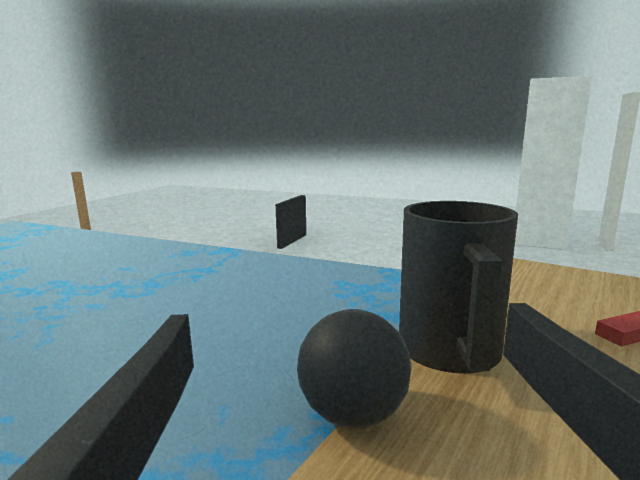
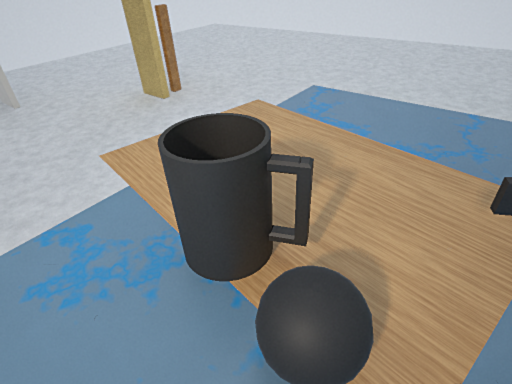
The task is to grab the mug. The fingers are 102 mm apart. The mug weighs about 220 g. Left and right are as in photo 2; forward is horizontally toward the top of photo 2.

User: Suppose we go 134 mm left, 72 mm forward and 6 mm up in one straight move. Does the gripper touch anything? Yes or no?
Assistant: Yes
